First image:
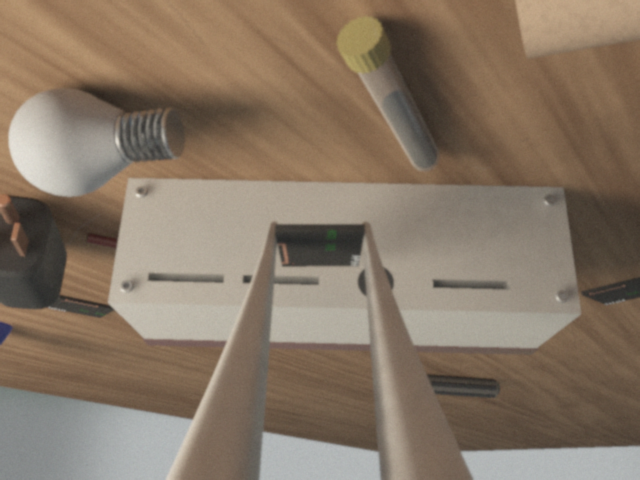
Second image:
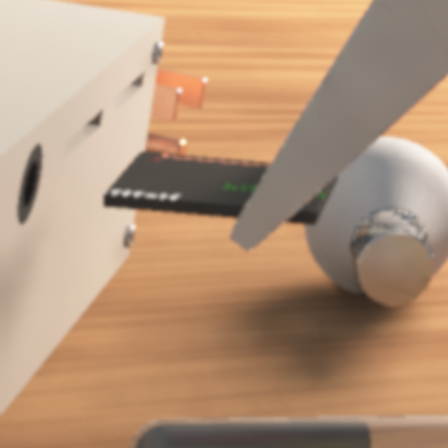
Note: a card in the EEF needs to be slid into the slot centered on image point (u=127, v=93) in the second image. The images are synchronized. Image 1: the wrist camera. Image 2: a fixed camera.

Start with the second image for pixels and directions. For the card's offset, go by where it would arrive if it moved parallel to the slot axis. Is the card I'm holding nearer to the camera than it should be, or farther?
It's nearer than it should be.
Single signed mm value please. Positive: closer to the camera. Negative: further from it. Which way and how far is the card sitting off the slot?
41.7
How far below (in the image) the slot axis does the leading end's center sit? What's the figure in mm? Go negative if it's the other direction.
+13.6
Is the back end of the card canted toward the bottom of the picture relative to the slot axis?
no
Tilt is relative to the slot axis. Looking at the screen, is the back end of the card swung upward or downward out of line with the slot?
upward
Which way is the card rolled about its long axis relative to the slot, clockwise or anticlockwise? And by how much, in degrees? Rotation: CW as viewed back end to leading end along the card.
1 degree anticlockwise
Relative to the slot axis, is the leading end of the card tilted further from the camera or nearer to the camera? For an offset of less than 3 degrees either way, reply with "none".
none
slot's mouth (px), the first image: (186, 277)
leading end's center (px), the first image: (320, 263)
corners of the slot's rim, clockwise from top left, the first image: (148, 272), (224, 274), (223, 282), (147, 281)
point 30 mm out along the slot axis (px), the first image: (165, 241)
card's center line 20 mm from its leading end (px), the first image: (320, 242)
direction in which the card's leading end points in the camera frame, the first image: [0.01, 0.34, 0.94]
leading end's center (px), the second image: (121, 178)
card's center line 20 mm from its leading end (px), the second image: (250, 189)
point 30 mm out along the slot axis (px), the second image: (298, 119)
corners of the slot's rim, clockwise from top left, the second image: (111, 100), (144, 70), (142, 86), (109, 117)
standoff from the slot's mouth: 9.5 mm
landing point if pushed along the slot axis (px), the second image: (60, 168)
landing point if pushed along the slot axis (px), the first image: (320, 274)
